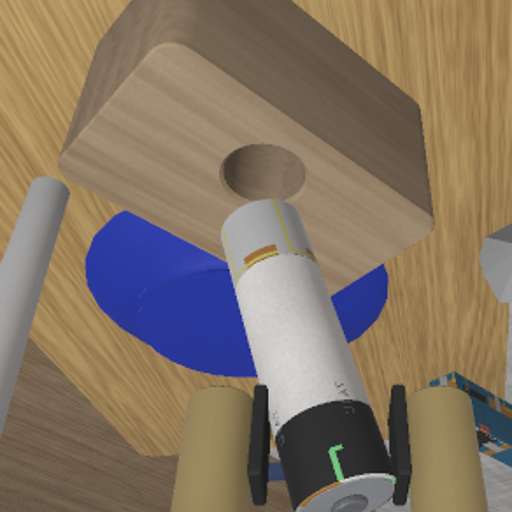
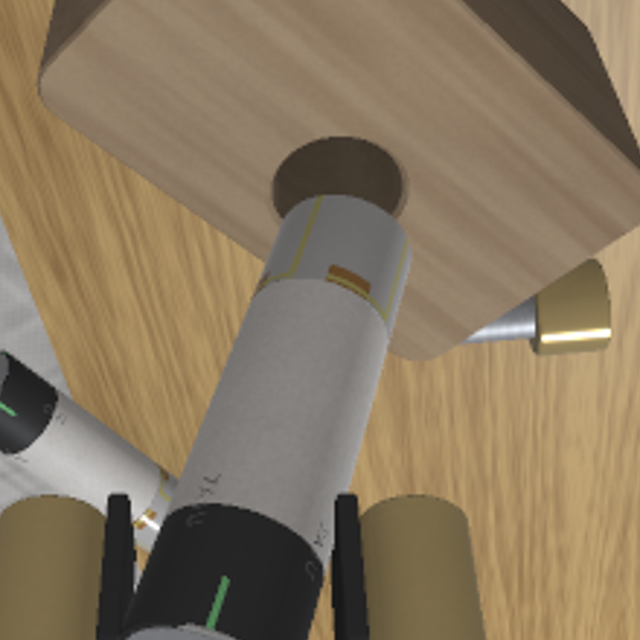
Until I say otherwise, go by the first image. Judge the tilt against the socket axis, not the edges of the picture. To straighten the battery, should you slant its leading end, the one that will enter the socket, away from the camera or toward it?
toward

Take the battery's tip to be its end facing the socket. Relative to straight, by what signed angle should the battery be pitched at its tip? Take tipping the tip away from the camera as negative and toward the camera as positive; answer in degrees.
+4°

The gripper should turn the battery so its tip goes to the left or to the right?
So the tip goes to the right.

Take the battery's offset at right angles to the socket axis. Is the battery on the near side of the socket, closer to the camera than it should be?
No

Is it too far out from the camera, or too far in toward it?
Too far out from the camera, 2.0 mm.

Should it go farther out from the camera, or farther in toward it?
Farther in toward the camera, 2.0 mm.
